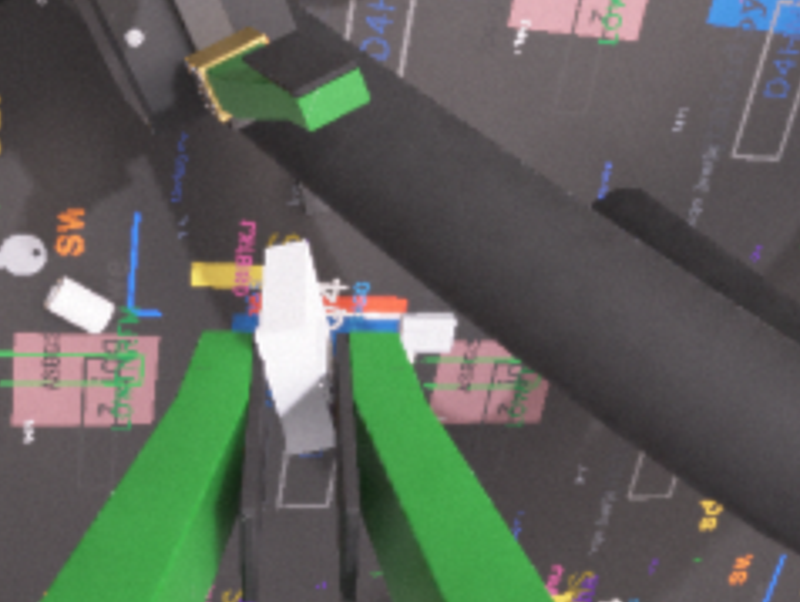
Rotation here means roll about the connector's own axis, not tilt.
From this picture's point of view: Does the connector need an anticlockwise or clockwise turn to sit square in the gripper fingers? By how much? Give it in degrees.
Clockwise, 13°

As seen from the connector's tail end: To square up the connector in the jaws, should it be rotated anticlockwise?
No
